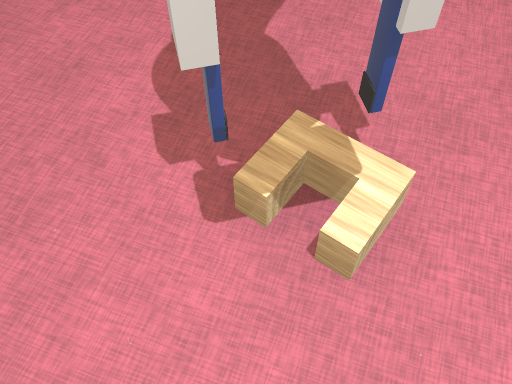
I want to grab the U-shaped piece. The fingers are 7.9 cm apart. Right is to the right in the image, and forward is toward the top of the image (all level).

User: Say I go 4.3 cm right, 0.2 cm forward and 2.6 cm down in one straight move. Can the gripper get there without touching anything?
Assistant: No.
